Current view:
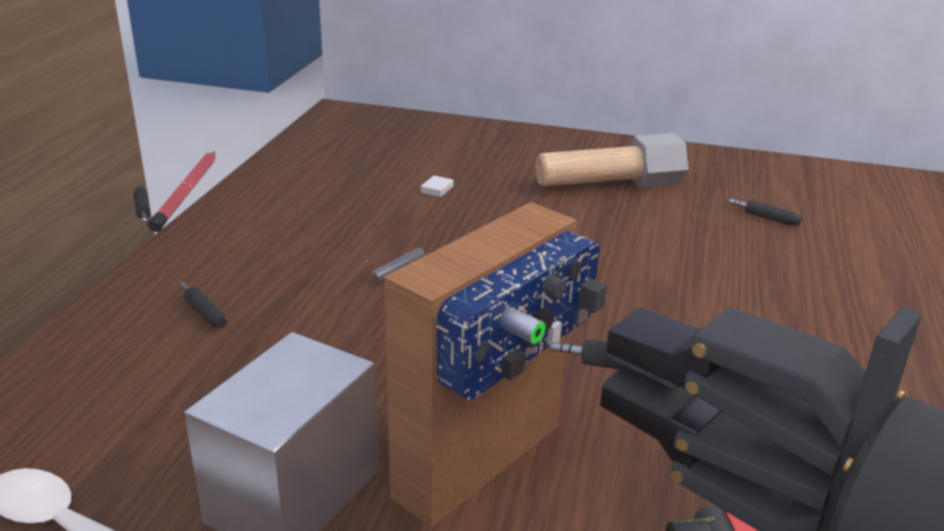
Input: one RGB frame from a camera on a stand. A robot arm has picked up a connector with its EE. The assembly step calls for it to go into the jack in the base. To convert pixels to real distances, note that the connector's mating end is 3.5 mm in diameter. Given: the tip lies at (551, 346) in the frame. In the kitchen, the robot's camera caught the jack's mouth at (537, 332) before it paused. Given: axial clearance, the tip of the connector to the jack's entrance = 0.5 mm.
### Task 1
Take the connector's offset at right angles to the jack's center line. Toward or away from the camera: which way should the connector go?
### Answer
Toward the camera
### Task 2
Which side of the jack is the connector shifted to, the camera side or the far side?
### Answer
The far side, 13.6 mm.
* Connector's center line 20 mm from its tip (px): (600, 353)
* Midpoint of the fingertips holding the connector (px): (619, 356)
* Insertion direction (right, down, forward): [-0.75, -0.35, 0.56]
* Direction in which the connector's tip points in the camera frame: [-0.89, -0.10, 0.45]
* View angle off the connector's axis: 69°
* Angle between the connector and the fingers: 17°
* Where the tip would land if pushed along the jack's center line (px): (550, 345)
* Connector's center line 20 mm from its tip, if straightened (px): (594, 367)
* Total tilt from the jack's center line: 17°
